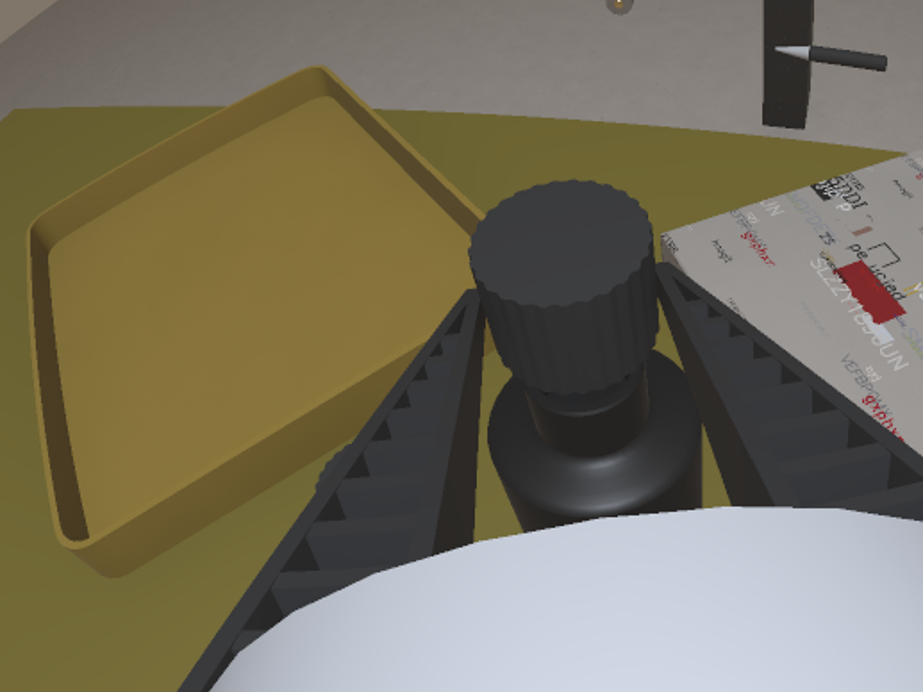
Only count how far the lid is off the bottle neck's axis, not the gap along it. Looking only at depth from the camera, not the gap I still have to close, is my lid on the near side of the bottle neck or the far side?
It's on the far side.
